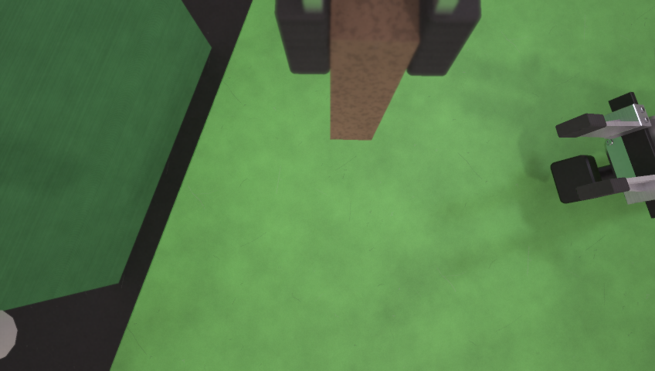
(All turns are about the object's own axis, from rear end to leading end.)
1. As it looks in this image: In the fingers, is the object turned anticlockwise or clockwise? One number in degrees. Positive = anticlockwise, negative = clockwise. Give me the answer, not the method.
0
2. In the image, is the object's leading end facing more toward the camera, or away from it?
away
